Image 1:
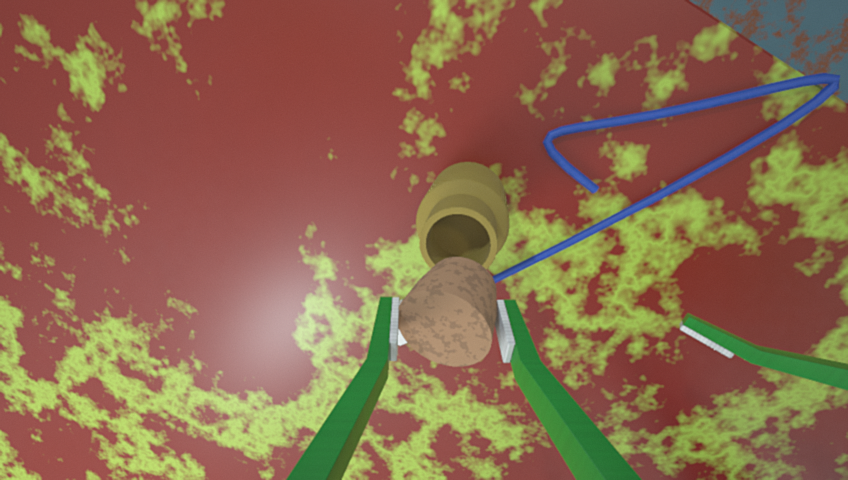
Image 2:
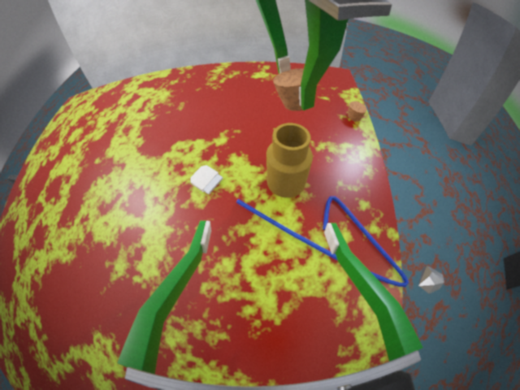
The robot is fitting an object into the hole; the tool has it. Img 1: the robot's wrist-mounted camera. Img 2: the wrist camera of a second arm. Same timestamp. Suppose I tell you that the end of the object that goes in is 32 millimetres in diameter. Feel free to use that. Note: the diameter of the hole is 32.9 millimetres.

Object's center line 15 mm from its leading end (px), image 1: [451, 310]
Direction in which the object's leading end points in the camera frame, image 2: [0.29, 0.55, 0.79]
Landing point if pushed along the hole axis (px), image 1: [468, 243]
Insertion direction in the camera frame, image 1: [0.14, -0.36, 0.92]
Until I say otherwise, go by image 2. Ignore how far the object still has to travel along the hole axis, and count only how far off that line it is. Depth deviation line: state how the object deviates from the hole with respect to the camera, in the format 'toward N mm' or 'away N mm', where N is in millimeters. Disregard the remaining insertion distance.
toward 3.7 mm
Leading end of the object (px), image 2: [299, 102]
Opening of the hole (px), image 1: [457, 245]
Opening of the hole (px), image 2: [291, 135]
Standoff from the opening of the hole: 46.5 mm
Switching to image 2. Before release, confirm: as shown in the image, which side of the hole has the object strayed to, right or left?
Right
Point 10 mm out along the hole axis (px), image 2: [292, 128]
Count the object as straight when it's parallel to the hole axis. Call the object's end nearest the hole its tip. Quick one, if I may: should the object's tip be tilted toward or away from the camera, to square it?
Away
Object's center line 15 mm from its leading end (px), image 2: [296, 87]
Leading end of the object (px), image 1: [462, 285]
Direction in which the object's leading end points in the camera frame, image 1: [0.33, -0.51, 0.79]
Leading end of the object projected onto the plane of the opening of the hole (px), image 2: [295, 138]
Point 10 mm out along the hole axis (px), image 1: [456, 252]
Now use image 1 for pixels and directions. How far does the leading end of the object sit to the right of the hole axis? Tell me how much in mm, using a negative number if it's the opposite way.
+5.0
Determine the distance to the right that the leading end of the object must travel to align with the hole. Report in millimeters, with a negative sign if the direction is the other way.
-5.0
